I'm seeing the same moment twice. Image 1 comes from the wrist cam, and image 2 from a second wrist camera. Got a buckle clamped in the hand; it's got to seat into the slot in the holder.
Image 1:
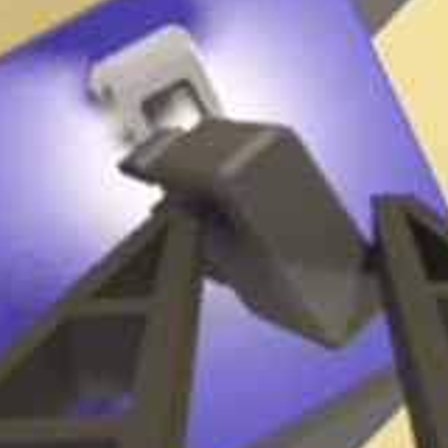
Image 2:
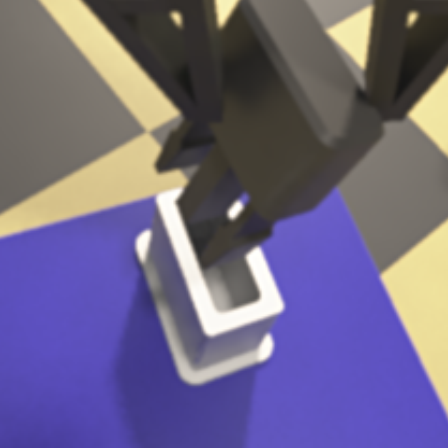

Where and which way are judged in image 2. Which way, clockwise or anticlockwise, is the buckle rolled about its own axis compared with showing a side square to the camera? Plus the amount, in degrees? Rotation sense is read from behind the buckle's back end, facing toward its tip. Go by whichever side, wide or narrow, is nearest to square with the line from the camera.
Clockwise, 31°

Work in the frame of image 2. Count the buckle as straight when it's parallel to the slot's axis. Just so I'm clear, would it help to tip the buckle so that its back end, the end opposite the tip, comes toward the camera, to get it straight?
Yes

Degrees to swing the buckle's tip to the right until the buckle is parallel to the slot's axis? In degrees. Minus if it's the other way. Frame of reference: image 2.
13

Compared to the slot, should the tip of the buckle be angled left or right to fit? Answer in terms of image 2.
Right.

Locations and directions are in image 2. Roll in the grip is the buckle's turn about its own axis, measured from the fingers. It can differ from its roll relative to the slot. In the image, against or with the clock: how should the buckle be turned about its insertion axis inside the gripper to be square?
with the clock

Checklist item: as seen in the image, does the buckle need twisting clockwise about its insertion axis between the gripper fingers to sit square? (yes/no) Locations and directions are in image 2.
Yes

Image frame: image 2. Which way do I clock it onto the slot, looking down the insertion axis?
Clockwise

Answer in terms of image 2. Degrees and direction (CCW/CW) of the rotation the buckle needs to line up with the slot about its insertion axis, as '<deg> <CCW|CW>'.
6 CW

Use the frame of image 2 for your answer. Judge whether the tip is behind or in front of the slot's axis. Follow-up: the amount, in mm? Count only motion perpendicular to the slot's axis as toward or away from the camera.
In front, 3.6 mm

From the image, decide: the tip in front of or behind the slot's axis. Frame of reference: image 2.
In front
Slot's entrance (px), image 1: (195, 150)
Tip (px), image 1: (177, 201)
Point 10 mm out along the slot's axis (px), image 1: (206, 164)
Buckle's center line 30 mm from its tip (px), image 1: (285, 233)
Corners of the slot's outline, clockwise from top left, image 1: (135, 102), (187, 74), (252, 195), (202, 223)
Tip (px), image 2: (200, 209)
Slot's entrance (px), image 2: (218, 251)
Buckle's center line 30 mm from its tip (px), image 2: (292, 87)
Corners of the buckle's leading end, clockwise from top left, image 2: (152, 163), (195, 153), (248, 255), (204, 270)
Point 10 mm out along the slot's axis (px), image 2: (228, 224)
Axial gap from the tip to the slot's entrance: 18.5 mm
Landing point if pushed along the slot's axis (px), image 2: (184, 261)
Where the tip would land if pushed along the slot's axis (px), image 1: (158, 170)
